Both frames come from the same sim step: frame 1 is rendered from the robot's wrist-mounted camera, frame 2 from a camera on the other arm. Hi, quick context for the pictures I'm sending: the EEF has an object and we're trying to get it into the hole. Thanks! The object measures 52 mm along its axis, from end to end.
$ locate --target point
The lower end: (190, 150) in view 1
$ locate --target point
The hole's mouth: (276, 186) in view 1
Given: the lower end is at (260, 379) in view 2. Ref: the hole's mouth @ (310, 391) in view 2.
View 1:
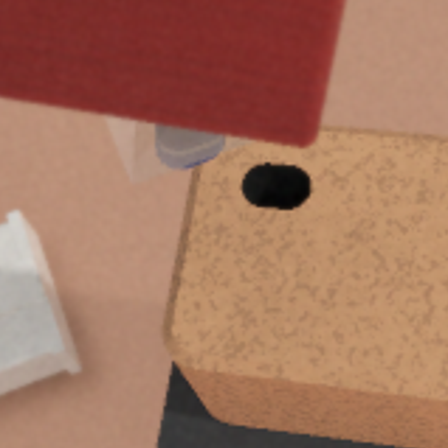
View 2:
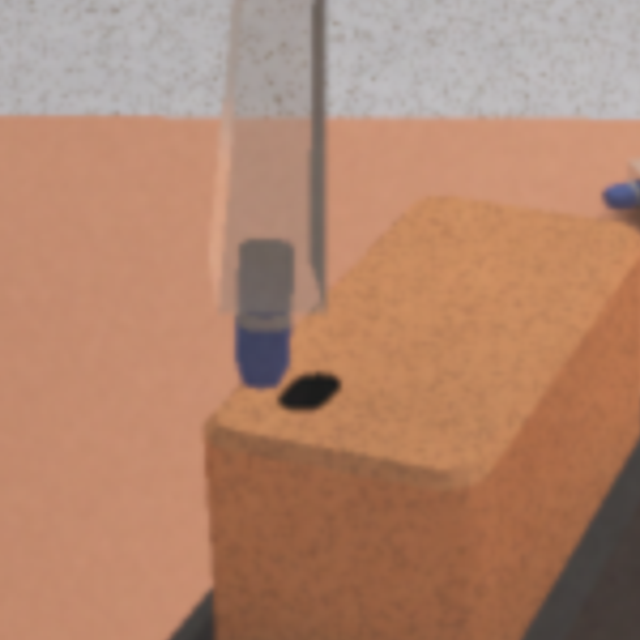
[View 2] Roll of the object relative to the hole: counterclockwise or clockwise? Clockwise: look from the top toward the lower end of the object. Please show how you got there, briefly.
Across its lower end, its midline runs from (241, 379) to (280, 378)
Matched to the hole, that would run from (243, 375) to (278, 382)
So it's rolled about 31° counterclockwise
Answer: counterclockwise

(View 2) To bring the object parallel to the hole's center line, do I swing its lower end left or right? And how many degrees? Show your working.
Lower end at (260, 379)
30 mm back along its center line: (277, 30)
If it were straight, that would be at (243, 48)
The difference has a component of 34.1 px right
At about 12.61 px/mm, that's 34.1 / 12.61 = 2.7 mm
Its top leans asin(2.7 / 30) = 5° that way, so its lower end points left
Answer: right, 5°

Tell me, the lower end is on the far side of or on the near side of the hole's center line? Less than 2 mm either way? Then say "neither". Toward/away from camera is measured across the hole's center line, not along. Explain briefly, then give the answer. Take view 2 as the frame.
View 2: lower end at (260, 379), hole at (310, 391)
View 1: lower end at (190, 150), hole at (276, 186)
Let g be the gap along the axis, d the offset away from view 2's camera, and s the offset to the right in view 2
s ≈ -4.1 mm
In view 2 it looks 1.4 mm out along the axis: 0.86 g + 0.51 d + 0.01 s = 1.4
In view 1 it looks -6.6 mm across the axis (right is positive): 1.0 d + 0.02 s = -6.6
Solving: g = 5.5 mm, d = -6.5 mm
Answer: near side

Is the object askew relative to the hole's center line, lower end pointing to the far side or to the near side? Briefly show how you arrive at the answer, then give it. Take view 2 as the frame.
If it were straight, the object would be seen about 60° from end-on
It's seen about 69° from end-on
Its top leans 69 - 60 = 9° to the far side, so its lower end points to the near side
Answer: near side

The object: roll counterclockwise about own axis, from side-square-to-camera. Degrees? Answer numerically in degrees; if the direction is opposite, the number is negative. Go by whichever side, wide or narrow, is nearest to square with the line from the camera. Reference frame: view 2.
5
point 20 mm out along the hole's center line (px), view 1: (245, 97)
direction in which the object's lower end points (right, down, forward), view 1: [0.00, 0.25, 0.97]
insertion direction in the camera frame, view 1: [0.18, 0.28, 0.94]
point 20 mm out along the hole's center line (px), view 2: (301, 186)
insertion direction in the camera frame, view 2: [-0.02, 0.94, 0.33]
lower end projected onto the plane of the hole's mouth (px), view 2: (263, 435)
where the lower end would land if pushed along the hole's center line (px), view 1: (200, 173)

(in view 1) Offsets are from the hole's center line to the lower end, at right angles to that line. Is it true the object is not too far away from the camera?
No

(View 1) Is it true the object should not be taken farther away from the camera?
Yes

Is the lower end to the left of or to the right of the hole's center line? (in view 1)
left

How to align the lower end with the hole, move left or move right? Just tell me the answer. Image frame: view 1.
right
